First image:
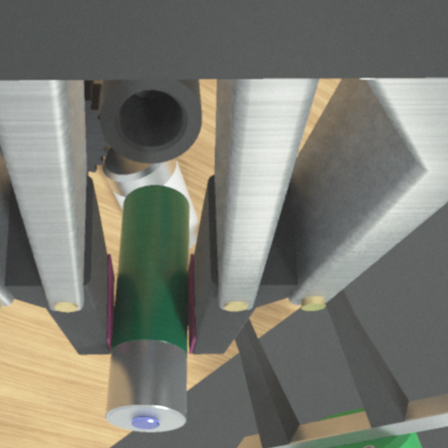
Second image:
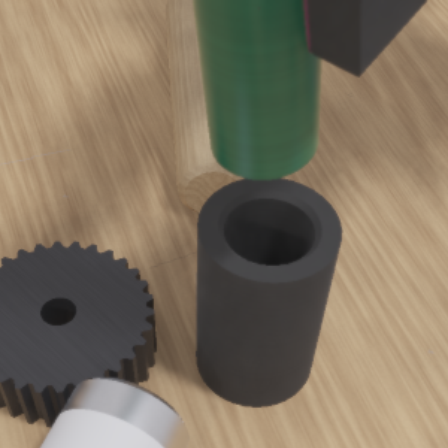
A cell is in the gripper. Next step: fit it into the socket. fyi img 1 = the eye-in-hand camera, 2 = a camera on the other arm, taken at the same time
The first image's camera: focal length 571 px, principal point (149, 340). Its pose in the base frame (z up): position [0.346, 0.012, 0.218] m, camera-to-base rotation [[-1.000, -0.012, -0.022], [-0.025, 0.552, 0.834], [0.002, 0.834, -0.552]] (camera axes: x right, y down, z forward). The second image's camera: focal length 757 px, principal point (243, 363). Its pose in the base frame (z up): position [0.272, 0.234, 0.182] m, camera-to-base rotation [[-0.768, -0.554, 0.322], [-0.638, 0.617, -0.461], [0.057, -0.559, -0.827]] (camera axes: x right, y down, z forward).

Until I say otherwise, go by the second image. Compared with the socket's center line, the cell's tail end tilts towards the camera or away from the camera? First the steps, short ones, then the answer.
Tip at (264, 141)
20 mm back along its center line: (260, 52)
If it were straight, that would be at (273, 47)
The difference has a component of 5.4 px towards the camera
At about 3.47 px/mm, that's 5.4 / 3.47 = 1.6 mm
Its tail end leans asin(1.6 / 20) = 5° that way, so its tip points away from the camera
Answer: towards
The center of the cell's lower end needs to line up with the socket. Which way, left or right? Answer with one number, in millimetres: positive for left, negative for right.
-3.2
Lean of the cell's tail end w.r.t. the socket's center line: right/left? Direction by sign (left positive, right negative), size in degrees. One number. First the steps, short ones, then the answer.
Tip at (264, 141)
20 mm back along its center line: (260, 52)
If it were straight, that would be at (273, 47)
The difference has a component of 12.3 px left
At about 5.85 px/mm, that's 12.3 / 5.85 = 2.1 mm
Its tail end leans asin(2.1 / 20) = 6° that way, so its tip points right
Answer: +6
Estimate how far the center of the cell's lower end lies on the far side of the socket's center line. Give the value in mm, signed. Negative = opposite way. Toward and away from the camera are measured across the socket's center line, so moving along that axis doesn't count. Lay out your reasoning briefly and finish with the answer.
The second image: tip at (264, 141), socket at (270, 226)
The first image: tip at (156, 206), socket at (151, 122)
Let g be the gap along the axis, d the offset away from the second image's camera, and s the offset to the right in the second image
s ≈ -3.2 mm
In the second image it looks 16.0 mm out along the axis: 0.7 g + 0.71 d + 0.01 s = 16.0
In the first image it looks 24.8 mm out along the axis: 0.58 g - 0.69 d - 0.44 s = 24.8
Solving: g = 30.9 mm, d = -7.9 mm
Answer: -7.9
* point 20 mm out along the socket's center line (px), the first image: (151, 162)
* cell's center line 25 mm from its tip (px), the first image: (153, 274)
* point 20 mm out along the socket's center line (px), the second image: (278, 159)
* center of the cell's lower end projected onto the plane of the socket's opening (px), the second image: (253, 250)
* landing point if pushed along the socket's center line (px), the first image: (155, 143)
